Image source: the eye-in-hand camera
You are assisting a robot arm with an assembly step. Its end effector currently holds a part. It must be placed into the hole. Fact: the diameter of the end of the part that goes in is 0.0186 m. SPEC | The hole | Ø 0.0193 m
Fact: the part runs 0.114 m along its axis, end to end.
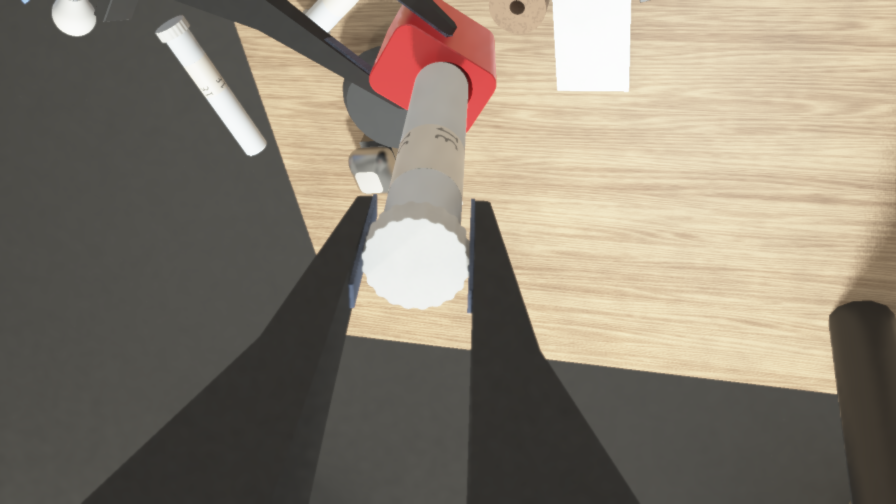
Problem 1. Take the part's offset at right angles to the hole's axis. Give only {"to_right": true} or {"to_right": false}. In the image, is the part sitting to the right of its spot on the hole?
{"to_right": false}
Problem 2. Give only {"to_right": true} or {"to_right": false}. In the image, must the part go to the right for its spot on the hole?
{"to_right": true}
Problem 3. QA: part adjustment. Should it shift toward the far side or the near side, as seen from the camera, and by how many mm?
Far side, 2.5 mm
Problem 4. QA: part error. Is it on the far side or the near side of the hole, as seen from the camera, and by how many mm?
Near side, 2.5 mm
